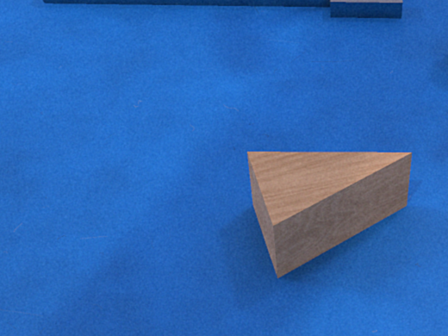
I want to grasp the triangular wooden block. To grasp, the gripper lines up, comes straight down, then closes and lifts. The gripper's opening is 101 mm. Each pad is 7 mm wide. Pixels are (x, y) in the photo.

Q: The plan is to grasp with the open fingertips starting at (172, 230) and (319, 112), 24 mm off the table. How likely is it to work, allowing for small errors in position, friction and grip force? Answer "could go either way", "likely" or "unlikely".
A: could go either way
